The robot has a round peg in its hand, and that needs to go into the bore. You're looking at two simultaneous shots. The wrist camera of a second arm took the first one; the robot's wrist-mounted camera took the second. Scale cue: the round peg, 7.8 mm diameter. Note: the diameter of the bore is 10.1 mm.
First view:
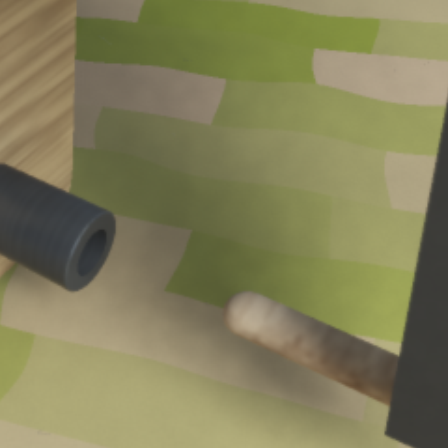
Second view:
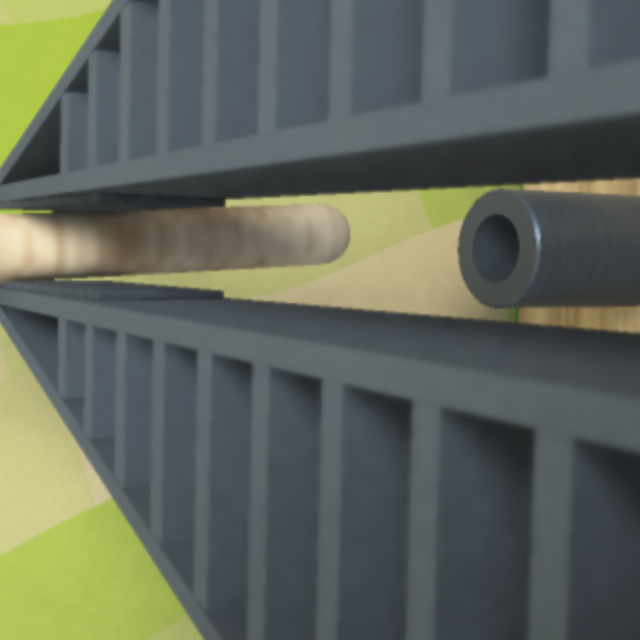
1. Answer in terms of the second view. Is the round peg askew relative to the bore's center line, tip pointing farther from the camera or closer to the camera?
closer
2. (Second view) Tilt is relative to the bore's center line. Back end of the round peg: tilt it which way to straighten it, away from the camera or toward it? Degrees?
Toward the camera, 2.0°
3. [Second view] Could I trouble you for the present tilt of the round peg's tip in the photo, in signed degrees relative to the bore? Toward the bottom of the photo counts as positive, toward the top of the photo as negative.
-3.4°
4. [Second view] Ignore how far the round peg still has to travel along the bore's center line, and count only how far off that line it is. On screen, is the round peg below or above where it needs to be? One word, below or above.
above
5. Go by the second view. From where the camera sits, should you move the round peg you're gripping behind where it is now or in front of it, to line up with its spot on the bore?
Behind
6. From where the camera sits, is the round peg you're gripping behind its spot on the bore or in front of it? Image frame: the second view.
In front
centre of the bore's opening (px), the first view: (92, 253)
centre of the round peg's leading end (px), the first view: (225, 304)
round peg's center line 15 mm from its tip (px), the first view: (309, 342)
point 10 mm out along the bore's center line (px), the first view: (135, 274)
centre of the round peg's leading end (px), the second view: (345, 233)
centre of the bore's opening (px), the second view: (495, 248)
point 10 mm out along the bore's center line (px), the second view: (439, 247)
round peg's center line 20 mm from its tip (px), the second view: (204, 239)
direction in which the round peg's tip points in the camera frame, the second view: [0.93, -0.06, 0.37]
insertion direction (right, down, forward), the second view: [0.91, -0.01, 0.40]
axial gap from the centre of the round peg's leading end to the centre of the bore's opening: 29.0 mm
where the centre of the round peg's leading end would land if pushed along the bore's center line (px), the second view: (519, 237)
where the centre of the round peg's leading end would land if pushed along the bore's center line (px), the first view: (88, 238)
